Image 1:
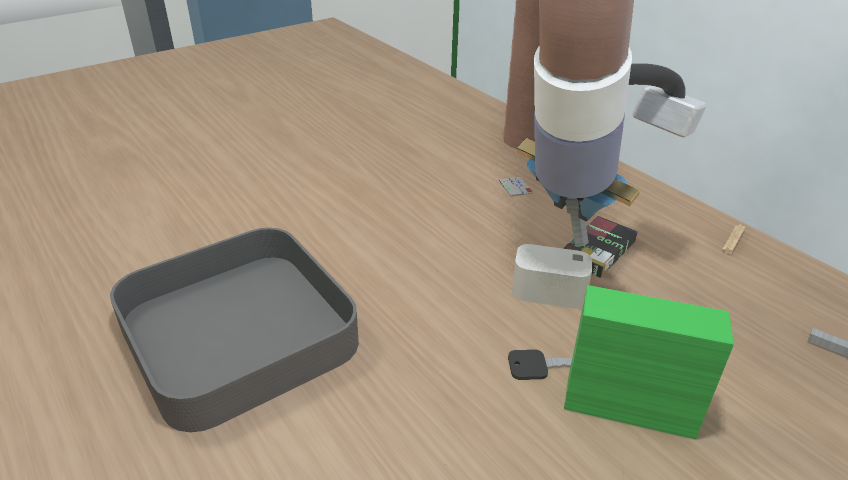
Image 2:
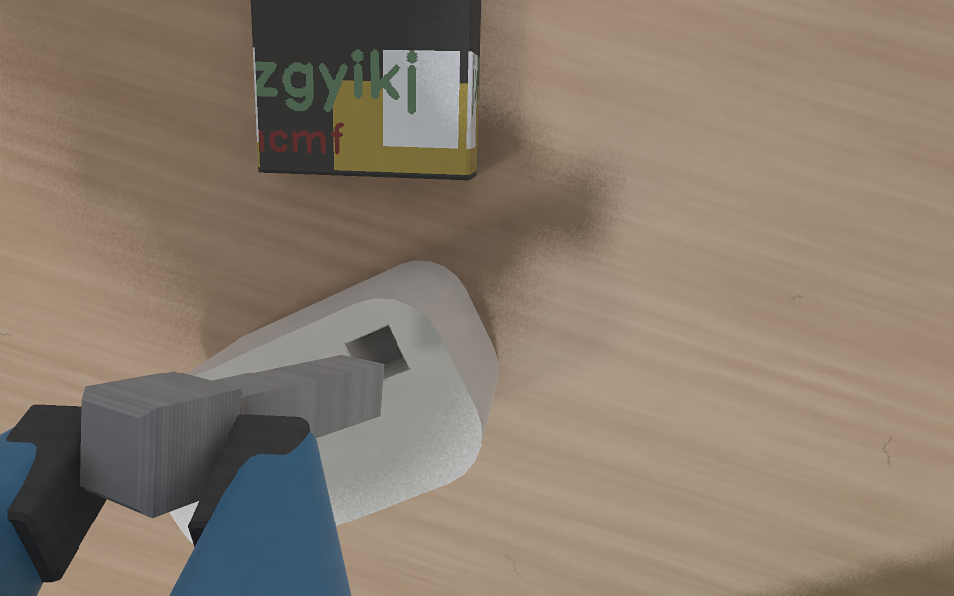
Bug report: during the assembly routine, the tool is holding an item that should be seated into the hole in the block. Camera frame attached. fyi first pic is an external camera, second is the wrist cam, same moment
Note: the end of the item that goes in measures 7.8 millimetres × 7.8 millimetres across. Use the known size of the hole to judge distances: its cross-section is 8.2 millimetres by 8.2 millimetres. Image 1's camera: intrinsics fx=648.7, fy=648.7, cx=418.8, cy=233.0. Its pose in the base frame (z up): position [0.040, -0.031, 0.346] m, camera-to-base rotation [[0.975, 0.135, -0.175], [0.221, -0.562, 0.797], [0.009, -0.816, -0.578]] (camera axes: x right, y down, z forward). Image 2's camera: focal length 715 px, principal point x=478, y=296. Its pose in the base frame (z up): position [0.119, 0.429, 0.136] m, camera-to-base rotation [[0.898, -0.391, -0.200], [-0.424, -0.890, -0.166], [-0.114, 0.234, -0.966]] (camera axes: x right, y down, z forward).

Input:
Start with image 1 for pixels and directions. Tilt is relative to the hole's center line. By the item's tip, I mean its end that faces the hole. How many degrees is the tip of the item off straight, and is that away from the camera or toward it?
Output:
17°, toward the camera

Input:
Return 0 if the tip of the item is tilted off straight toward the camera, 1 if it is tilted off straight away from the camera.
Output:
0

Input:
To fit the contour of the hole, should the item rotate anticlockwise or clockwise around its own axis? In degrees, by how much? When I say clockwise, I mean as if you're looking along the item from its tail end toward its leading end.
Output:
28° anticlockwise
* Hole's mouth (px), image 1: x=577, y=257
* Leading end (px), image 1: x=581, y=244
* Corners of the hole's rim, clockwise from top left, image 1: x=572, y=253, x=583, y=255, x=582, y=261, x=572, y=259
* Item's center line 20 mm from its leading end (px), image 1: x=578, y=220
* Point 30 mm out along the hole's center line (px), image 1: x=583, y=227
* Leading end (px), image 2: x=360, y=384
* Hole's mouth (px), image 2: x=377, y=356
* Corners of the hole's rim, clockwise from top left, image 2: x=344, y=344, x=387, y=325, x=409, y=369, x=366, y=387
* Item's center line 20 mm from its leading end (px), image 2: x=257, y=412
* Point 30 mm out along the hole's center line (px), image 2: x=317, y=432
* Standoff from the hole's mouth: 14 mm
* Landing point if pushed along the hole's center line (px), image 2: x=383, y=355
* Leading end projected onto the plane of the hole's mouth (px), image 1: x=579, y=257

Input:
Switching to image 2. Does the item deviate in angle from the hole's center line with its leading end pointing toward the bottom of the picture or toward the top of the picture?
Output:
Down

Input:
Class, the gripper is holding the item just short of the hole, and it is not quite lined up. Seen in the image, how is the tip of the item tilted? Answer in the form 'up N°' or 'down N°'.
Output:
down 8°
